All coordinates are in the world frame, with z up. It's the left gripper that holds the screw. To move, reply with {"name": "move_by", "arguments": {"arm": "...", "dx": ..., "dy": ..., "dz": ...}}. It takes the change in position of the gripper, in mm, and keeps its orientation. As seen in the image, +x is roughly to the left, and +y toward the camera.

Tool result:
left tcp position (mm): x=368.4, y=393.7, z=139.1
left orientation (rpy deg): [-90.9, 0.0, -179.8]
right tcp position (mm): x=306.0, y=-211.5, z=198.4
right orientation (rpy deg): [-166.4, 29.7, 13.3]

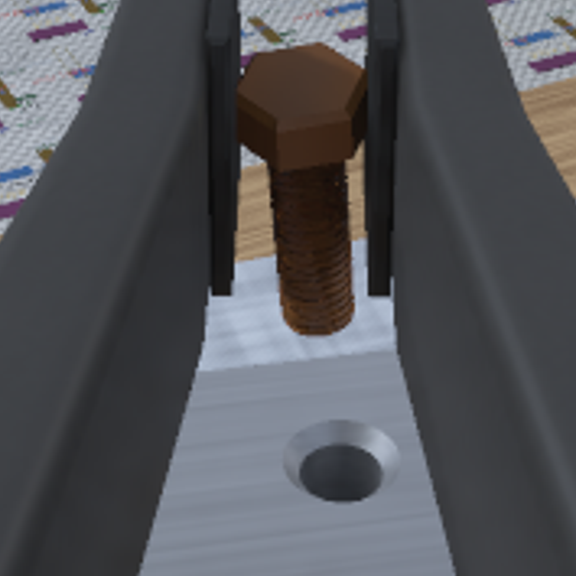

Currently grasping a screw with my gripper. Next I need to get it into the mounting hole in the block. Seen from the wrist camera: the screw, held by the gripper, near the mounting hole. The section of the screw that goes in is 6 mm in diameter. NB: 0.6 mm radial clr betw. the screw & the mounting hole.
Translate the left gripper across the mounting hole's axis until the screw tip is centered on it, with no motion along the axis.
{"name": "move_by", "arguments": {"arm": "left", "dx": -2.2, "dy": -2.3, "dz": 0.0}}
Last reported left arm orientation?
[-90.9, 0.0, -179.8]
